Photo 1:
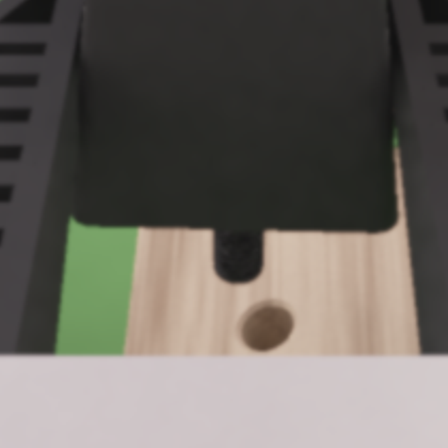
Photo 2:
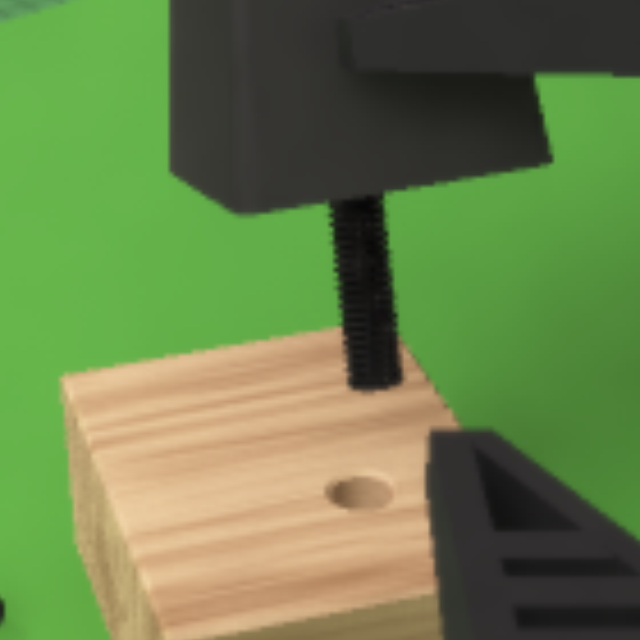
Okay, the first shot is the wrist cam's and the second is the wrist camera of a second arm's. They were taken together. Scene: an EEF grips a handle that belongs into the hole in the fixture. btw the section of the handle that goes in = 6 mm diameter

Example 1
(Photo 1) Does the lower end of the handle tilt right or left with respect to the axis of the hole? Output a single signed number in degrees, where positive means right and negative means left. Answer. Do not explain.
-16.1

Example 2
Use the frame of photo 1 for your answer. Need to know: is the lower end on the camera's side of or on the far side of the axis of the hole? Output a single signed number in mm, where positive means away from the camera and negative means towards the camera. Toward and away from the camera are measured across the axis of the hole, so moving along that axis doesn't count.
-1.8

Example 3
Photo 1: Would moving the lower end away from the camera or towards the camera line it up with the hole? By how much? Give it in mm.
away, 1.8 mm

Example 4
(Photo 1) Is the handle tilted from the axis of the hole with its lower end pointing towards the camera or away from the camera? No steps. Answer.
away

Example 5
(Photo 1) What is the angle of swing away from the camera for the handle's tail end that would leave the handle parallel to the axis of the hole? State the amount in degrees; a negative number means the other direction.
5.7
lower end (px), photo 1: (238, 266)
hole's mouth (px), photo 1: (266, 325)
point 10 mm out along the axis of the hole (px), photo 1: (241, 270)
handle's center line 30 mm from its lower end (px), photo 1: (238, 63)
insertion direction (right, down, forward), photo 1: [0.29, 0.78, 0.55]
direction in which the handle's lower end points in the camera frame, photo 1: [0.00, 0.82, 0.57]
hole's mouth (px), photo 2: (362, 490)
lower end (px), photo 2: (375, 383)
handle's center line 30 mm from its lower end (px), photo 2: (344, 96)
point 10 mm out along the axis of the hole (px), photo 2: (361, 411)
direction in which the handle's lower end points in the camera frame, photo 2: [0.13, 0.96, 0.27]
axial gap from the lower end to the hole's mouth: 12.7 mm
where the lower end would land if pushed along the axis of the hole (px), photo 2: (376, 484)
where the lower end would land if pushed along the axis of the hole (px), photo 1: (270, 336)

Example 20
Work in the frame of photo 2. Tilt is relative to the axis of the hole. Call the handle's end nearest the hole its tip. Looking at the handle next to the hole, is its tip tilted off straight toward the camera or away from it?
Its tip is tilted off toward the camera.

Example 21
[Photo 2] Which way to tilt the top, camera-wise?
Toward the camera.
